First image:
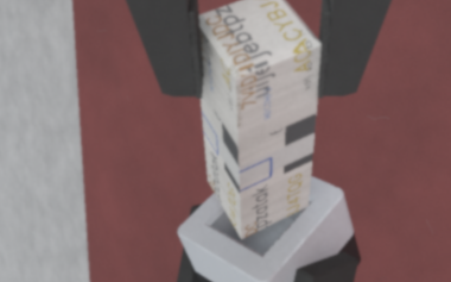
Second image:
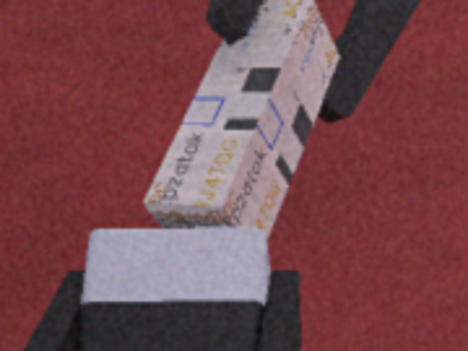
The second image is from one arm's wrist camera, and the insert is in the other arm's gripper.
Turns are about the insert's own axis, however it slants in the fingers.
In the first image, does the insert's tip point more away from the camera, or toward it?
Away
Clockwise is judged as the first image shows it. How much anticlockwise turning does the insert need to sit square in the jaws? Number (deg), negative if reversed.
-28.1
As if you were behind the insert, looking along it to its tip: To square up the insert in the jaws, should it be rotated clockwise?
Yes
